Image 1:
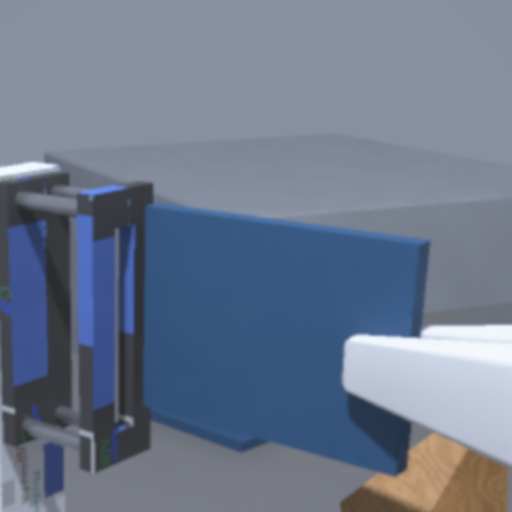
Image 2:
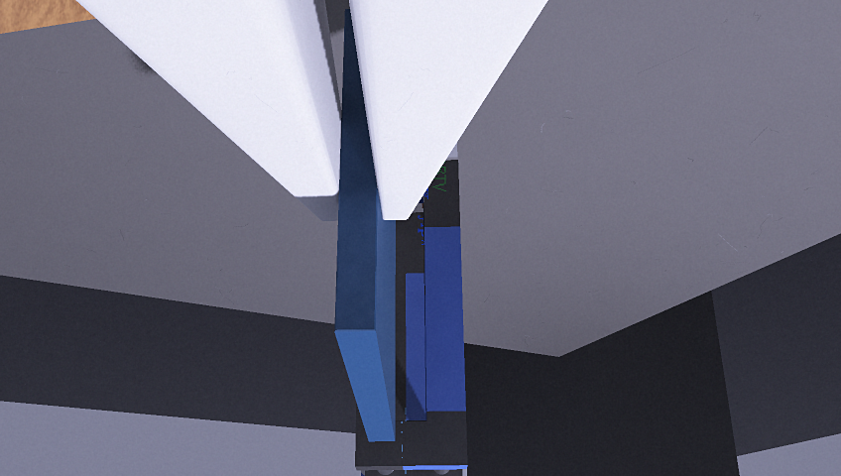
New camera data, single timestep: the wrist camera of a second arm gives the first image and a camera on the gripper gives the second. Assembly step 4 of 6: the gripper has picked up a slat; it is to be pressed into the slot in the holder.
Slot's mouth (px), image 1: [124, 331]
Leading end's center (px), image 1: [150, 306]
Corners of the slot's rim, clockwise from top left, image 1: [115, 228], [133, 224], [132, 425], [115, 432]
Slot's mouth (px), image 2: [408, 301]
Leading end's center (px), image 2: [382, 320]
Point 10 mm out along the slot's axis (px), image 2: [408, 286]
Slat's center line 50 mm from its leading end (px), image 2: [370, 235]
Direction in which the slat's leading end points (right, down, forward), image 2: [0.01, 0.41, 0.91]
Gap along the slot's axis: 0.0046 m
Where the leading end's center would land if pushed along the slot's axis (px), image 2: [383, 326]
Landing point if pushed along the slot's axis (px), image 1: [138, 304]
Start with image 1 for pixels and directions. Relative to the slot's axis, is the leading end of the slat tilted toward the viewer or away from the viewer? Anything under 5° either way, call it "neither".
neither
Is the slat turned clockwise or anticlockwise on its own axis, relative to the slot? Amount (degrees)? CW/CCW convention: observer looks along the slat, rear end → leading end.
0°
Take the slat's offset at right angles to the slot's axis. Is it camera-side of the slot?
No.
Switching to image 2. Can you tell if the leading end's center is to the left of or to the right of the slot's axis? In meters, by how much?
Left, 0.0068 m
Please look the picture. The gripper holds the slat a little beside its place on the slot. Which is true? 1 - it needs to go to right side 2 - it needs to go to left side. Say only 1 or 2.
1
